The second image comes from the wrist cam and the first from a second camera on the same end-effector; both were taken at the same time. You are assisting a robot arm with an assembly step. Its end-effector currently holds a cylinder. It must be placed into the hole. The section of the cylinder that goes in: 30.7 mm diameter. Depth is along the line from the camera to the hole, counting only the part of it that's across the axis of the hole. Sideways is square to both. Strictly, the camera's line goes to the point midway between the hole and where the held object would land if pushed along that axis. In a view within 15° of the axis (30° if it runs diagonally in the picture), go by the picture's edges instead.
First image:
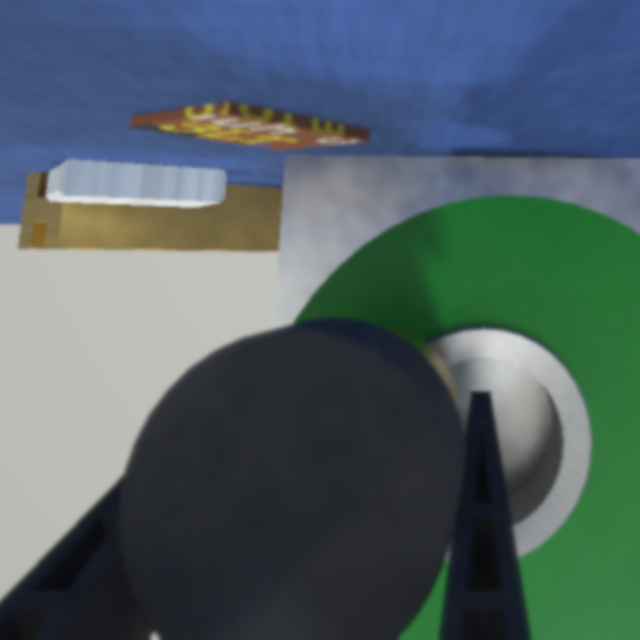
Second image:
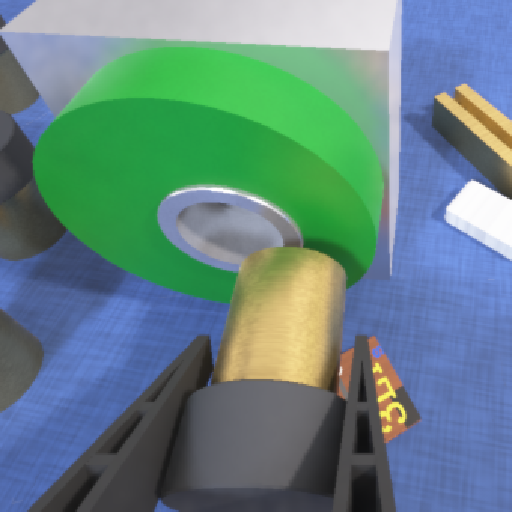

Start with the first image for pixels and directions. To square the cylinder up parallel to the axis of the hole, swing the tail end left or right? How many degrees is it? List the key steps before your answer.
Tip at (374, 415)
50 mm back along its center line: (295, 493)
If it were straight, that would be at (333, 491)
The difference has a component of 37.7 px left
At about 8.49 px/mm, that's 37.7 / 8.49 = 4.4 mm
Its tail end leans asin(4.4 / 50) = 5° that way, so its tip points right
=> 5 degrees right
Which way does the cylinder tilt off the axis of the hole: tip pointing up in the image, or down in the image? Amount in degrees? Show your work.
Tip at (374, 415)
50 mm back along its center line: (295, 493)
If it were straight, that would be at (333, 491)
The difference has a component of 2.1 px down in the image
At about 9.04 px/mm, that's 2.1 / 9.04 = 0.2 mm
Its tail end leans asin(0.2 / 50) = 0° that way
=> 0 degrees
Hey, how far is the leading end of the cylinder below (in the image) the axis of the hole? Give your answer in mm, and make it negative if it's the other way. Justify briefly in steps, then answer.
Tip at (374, 415), hole at (482, 443)
Gap along the axis ≈ 7.7 mm
Pushed straight in, it lands at (378, 407)
Its miss has a component of 38.0 px up in the image
Scale that way ≈ 5.63 px/mm
Offset = 38.0 / 5.63 = 6.7 mm
=> -6.7
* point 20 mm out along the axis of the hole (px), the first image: (485, 470)
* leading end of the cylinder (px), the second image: (293, 276)
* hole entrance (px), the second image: (230, 235)
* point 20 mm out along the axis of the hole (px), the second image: (205, 298)
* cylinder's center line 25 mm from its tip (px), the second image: (279, 365)
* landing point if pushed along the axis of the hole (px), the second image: (299, 253)
